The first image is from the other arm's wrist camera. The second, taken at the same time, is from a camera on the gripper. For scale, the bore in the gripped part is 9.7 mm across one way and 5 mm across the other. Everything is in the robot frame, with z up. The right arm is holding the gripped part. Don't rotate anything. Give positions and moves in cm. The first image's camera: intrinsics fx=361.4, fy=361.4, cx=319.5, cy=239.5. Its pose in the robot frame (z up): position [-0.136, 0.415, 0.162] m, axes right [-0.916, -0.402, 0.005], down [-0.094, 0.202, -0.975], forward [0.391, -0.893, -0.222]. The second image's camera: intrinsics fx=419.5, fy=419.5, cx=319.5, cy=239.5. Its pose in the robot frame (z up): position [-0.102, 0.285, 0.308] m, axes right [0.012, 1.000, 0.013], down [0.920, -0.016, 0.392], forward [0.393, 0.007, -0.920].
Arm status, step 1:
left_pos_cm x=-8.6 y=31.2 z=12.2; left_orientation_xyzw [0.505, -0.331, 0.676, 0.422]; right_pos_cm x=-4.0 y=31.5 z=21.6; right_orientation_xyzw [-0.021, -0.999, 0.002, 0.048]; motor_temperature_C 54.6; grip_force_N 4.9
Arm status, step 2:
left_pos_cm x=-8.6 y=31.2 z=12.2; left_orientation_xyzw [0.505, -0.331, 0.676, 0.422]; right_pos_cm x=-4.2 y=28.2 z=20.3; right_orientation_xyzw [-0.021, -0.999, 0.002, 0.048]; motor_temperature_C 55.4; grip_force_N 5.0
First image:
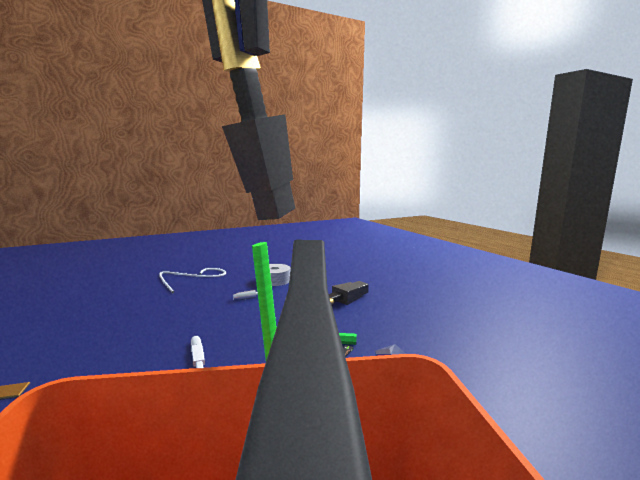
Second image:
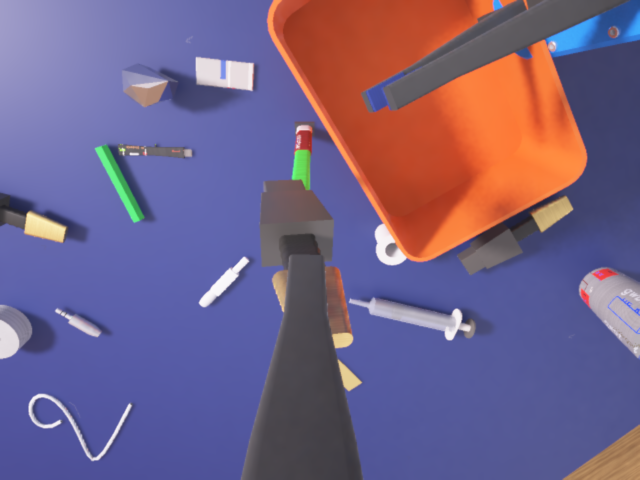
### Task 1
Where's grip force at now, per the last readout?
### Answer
5.0 N

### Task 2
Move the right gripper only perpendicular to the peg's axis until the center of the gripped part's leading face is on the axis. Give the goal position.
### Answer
x=-3.5 y=28.8 z=20.2
